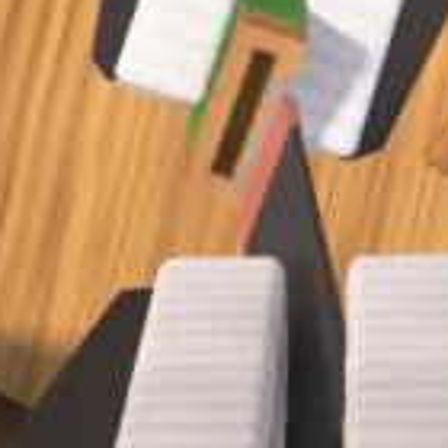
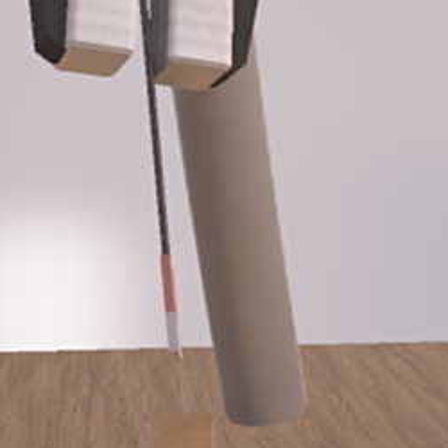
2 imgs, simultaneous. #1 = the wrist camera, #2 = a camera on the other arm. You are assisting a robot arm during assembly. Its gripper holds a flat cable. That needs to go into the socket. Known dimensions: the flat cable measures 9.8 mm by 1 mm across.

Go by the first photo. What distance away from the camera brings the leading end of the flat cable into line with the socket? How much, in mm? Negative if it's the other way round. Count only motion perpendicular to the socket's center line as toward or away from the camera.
0.7
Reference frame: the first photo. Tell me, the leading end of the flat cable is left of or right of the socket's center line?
right
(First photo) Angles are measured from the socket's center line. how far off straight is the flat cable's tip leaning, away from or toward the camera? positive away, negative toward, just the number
-2°
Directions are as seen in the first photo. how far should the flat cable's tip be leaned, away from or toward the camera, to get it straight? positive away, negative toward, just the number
+2°
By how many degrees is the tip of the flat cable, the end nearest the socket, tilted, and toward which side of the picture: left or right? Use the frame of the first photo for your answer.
4° to the left
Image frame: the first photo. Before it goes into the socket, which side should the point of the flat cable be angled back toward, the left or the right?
It should be angled back toward the right.
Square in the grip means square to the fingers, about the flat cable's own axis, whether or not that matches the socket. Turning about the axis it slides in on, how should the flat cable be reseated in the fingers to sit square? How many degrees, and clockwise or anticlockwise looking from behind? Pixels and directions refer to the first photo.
22 degrees anticlockwise
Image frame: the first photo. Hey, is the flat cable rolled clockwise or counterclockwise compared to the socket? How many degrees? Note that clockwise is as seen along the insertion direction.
0°
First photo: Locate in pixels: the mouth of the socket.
(244, 116)
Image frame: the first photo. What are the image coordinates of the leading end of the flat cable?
(262, 136)
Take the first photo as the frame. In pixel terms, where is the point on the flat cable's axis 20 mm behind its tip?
(282, 248)
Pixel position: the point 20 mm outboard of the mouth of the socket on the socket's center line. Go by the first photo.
(238, 213)
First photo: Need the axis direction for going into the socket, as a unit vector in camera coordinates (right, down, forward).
[0.00, -0.16, 0.99]
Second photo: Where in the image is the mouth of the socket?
(187, 418)
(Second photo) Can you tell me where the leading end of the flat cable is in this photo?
(175, 356)
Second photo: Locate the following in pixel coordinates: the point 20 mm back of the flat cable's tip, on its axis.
(159, 174)
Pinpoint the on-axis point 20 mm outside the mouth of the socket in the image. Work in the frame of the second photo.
(185, 231)
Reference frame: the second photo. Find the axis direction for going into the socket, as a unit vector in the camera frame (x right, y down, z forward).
[0.01, 0.96, -0.28]
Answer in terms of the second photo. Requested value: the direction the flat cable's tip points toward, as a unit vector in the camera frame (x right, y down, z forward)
[0.10, 0.96, -0.28]
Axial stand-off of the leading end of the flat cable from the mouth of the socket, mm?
6.3 mm
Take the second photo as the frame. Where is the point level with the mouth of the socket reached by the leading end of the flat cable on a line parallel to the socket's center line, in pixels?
(176, 417)
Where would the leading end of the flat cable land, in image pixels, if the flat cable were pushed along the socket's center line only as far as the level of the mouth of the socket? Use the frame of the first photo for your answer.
(263, 108)
